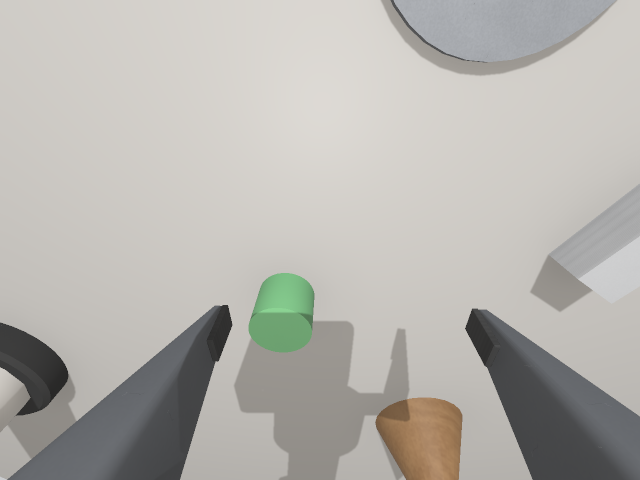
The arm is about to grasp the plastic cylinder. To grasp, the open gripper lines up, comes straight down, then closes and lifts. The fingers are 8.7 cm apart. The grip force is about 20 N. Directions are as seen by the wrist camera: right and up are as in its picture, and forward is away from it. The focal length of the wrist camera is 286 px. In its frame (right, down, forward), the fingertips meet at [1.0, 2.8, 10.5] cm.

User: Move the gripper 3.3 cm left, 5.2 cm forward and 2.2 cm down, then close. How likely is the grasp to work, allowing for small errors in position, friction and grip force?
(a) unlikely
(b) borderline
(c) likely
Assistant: b

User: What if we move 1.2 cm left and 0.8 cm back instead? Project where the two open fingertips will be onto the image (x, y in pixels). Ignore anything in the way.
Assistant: [187, 320] and [444, 324]

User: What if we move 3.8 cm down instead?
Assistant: [230, 415] and [467, 421]
